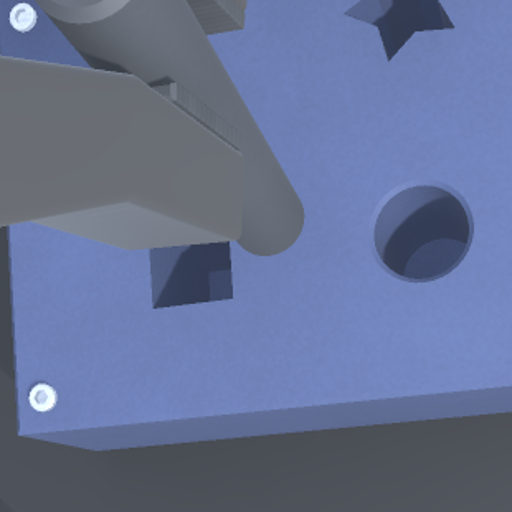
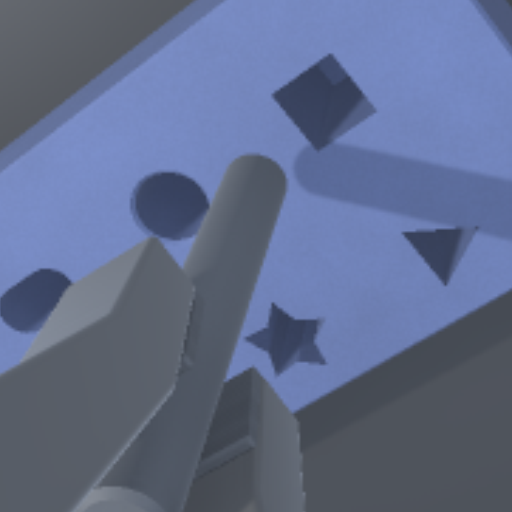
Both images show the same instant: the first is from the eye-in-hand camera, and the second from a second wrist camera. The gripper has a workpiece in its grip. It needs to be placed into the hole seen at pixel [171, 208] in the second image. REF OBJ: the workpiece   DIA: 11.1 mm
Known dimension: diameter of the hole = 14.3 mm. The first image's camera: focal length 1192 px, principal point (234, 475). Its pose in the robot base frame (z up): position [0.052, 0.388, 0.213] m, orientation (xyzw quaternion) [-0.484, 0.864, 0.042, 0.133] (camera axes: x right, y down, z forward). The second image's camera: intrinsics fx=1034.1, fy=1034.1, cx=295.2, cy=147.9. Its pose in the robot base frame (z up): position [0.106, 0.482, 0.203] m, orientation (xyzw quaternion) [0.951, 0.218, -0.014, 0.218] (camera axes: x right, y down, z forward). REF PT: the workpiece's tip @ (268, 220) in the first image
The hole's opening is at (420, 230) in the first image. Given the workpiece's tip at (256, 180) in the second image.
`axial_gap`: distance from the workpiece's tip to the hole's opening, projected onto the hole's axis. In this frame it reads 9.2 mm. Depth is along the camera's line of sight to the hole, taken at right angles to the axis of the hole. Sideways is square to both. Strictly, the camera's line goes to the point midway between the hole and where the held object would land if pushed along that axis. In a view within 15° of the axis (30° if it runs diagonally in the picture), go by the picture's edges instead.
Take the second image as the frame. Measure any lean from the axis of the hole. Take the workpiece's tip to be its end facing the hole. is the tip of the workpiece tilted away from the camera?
no

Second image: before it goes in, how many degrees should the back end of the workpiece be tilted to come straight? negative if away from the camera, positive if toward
+3°

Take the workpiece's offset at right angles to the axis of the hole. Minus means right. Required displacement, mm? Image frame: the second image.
12 mm

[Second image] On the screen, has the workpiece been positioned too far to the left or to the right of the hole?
It has been positioned too far to the right.

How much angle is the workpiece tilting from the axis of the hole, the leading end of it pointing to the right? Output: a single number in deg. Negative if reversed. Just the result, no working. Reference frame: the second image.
+1

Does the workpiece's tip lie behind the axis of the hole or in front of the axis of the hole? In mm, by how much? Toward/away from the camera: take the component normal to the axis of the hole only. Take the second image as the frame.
In front, 17 mm

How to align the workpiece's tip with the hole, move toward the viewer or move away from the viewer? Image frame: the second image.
Away

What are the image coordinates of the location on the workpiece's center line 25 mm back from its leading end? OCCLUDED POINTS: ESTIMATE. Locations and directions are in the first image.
(229, 165)

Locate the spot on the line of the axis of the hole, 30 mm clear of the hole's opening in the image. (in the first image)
(391, 170)

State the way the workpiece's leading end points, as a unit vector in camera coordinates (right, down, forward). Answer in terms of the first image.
[0.23, 0.08, 0.97]

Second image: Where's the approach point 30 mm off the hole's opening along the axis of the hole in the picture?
(128, 294)

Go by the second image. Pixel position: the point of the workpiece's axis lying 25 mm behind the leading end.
(226, 258)

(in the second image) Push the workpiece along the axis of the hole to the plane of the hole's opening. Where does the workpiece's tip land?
(264, 157)

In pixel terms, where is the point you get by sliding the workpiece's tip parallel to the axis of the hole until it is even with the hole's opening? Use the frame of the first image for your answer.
(283, 236)

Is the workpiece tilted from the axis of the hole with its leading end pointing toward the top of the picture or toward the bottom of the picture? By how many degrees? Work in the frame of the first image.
Down, 1°

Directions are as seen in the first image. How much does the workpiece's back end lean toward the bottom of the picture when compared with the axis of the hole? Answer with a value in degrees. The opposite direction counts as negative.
-1
